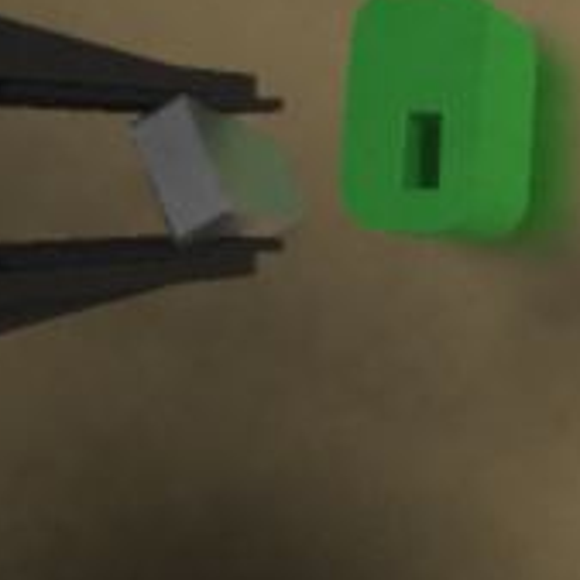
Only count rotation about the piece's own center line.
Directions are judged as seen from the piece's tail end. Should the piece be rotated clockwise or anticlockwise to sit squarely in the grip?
clockwise
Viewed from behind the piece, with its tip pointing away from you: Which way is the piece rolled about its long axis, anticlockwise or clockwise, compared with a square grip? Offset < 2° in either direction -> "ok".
anticlockwise
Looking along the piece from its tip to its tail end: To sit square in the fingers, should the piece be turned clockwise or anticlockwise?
anticlockwise
